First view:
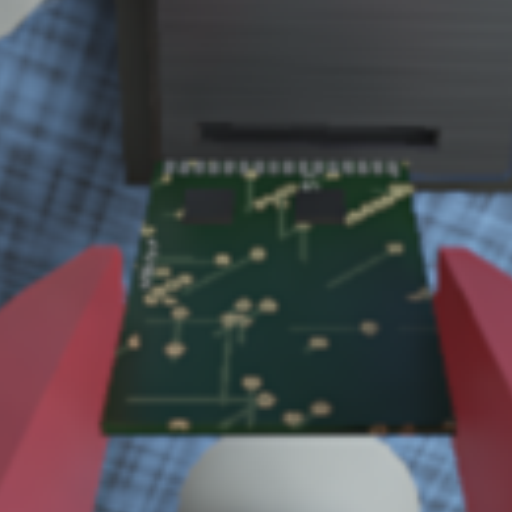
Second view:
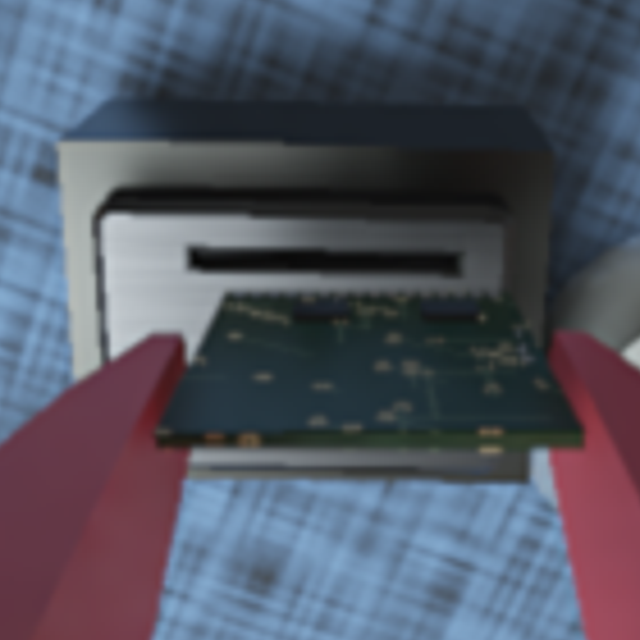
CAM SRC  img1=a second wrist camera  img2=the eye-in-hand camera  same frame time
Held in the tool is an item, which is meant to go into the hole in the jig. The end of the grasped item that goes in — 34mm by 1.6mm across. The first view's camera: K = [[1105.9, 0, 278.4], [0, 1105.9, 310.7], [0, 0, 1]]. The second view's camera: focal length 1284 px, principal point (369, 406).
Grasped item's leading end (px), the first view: (281, 165)
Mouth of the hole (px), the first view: (317, 136)
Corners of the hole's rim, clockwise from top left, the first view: (199, 126), (436, 131), (434, 146), (199, 142)
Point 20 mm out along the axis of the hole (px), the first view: (321, 188)
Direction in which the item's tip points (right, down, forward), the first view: [0.01, -0.56, 0.83]
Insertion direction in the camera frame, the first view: [0.00, -0.48, 0.88]
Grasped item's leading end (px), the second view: (366, 297)
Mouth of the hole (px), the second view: (325, 261)
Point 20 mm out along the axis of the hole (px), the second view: (320, 309)
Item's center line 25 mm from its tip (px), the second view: (367, 347)
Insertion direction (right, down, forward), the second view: [0.00, -0.38, 0.93]
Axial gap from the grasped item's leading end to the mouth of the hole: 13.3 mm
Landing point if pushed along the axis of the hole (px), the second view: (366, 266)
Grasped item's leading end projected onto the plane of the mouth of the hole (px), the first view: (281, 132)
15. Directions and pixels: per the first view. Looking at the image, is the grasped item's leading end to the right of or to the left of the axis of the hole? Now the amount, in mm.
5.3 mm left
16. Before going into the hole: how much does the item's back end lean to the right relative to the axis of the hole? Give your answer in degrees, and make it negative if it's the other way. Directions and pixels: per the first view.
-0.5
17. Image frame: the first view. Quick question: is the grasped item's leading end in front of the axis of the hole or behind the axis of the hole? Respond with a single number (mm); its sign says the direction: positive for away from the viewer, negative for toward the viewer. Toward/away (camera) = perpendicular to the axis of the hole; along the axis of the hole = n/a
-0.9
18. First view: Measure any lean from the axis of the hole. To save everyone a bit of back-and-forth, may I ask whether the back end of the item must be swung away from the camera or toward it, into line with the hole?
Toward
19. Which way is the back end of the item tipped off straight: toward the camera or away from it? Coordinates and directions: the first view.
The back end is tipped away from the camera.
